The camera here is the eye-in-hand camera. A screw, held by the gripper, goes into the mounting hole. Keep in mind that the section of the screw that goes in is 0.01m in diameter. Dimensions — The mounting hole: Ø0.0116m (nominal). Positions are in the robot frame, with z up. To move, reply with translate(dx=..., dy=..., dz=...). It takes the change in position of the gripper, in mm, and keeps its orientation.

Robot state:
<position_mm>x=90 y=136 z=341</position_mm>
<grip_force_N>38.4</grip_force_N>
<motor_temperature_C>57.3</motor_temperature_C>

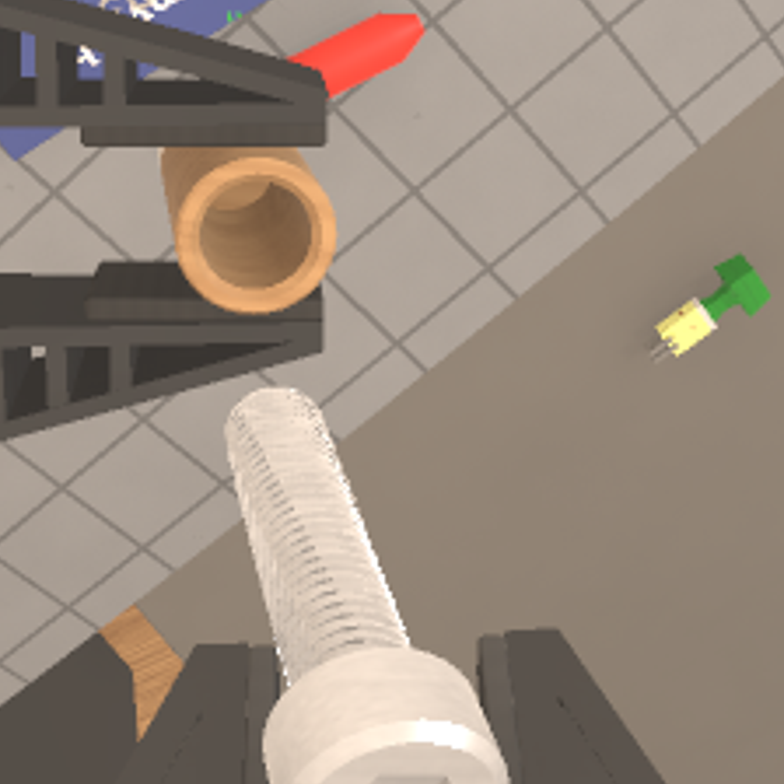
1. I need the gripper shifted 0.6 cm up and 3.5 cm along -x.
translate(dx=-35, dy=0, dz=6)
